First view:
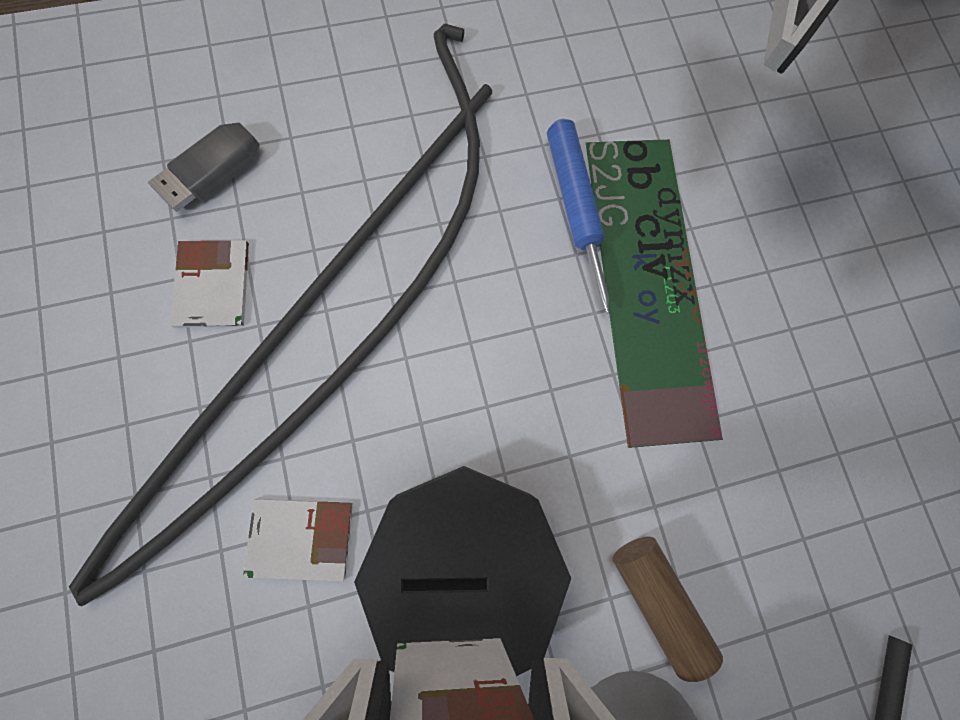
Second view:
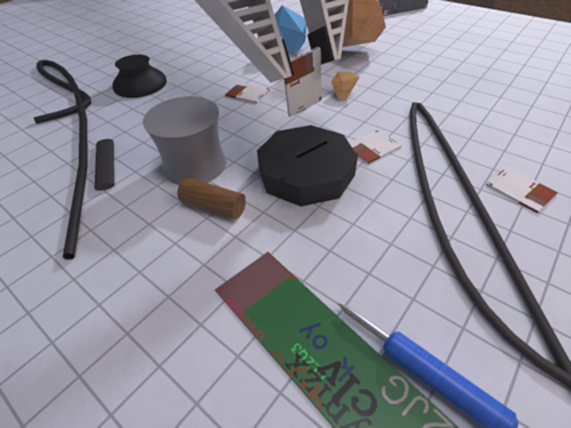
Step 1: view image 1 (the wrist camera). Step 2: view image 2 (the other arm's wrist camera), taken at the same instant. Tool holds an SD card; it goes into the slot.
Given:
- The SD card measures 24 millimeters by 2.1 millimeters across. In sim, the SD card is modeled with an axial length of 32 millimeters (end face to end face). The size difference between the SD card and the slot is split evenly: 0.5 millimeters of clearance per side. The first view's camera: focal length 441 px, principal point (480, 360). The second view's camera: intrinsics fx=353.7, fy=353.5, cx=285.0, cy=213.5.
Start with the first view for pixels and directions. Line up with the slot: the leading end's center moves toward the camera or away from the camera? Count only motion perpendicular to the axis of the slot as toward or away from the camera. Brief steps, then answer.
The first view: leading end at (449, 645), slot at (445, 585)
The second view: leading end at (305, 108), slot at (311, 148)
Let g be the gap along the axis, d the offset away from the first view's camera, and s the offset to the right in the first view
s ≈ 1.9 mm
In the first view it looks 12.4 mm out along the axis: 0.28 g + 0.96 d - 0.02 s = 12.4
In the second view it looks 23.7 mm out along the axis: 0.8 g + 0.47 d - 0.37 s = 23.7
Solving: g = 27.6 mm, d = 4.9 mm
Answer: toward
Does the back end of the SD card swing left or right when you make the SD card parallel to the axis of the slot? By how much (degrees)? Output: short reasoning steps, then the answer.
Leading end at (449, 645)
20 mm back along its center line: (456, 693)
If it were straight, that would be at (447, 693)
The difference has a component of 9.0 px right
At about 5.3 px/mm, that's 9.0 / 5.3 = 1.7 mm
Its back end leans asin(1.7 / 20) = 5° that way, so its leading end points left
Answer: left, 5°
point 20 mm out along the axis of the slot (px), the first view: (443, 610)
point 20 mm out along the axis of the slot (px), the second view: (312, 122)
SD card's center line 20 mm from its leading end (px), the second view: (303, 76)
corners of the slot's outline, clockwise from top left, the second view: (295, 155), (324, 140), (327, 142), (298, 157)
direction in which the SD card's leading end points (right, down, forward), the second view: [0.10, 0.64, 0.76]
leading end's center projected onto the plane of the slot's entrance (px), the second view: (305, 146)
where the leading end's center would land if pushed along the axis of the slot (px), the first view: (450, 603)
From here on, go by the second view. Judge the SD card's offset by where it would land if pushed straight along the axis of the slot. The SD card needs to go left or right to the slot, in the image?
Right
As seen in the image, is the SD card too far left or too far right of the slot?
Too far left
